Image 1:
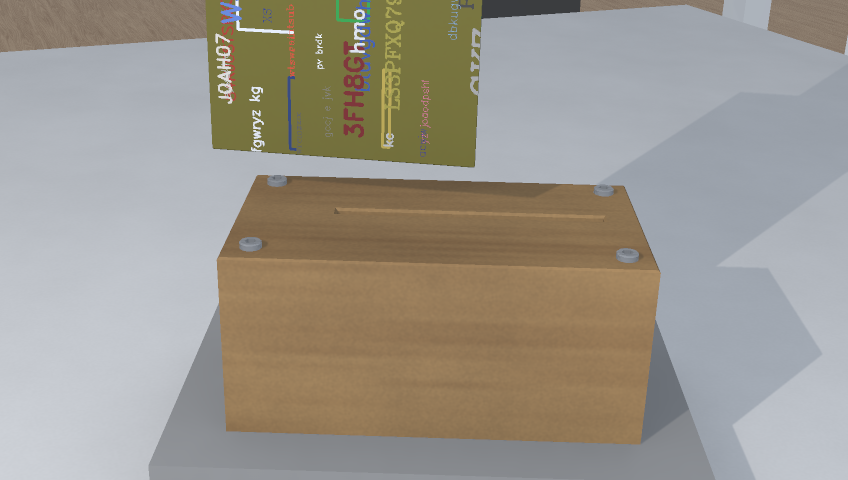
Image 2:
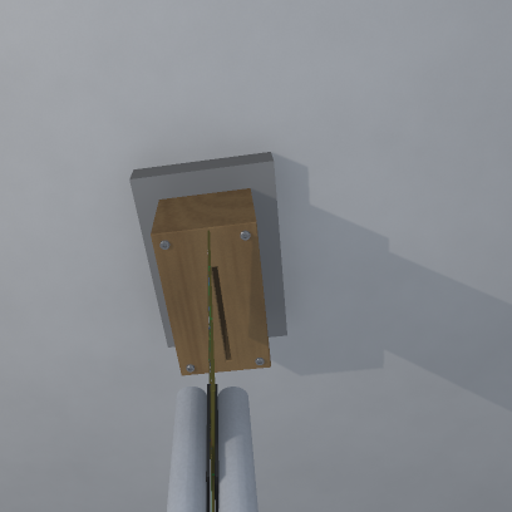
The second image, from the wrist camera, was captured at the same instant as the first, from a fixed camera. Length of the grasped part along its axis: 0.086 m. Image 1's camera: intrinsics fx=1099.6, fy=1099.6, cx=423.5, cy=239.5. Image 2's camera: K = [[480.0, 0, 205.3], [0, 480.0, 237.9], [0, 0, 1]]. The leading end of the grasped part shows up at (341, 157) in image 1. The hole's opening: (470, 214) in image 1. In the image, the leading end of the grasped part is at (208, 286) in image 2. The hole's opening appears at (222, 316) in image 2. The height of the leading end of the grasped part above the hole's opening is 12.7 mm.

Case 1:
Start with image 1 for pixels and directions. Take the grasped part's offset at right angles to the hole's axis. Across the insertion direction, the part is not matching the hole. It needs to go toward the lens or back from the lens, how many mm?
Back from the lens, 1.9 mm.

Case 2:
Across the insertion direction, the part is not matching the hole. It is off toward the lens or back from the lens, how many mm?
Toward the lens, 1.9 mm.

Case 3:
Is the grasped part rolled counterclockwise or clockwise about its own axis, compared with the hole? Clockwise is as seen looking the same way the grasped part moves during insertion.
clockwise

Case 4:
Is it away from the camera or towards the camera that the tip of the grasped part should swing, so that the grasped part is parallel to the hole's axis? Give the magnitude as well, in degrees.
away, 1°

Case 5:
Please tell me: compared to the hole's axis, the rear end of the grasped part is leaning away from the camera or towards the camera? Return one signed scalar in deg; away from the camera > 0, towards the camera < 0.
1

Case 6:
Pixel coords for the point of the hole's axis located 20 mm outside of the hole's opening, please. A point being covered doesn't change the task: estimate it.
(474, 122)

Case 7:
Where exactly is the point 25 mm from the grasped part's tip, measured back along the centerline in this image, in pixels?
(341, 34)

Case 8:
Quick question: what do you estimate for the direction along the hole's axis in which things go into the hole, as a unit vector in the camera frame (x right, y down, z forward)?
[-0.02, 0.92, 0.39]

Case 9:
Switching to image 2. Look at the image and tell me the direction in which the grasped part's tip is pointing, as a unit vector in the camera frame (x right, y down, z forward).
[-0.01, -0.47, 0.88]

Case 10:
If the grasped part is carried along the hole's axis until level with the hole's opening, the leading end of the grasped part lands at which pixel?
(209, 270)

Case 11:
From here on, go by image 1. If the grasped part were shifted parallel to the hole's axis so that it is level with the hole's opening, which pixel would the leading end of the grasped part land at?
(342, 215)
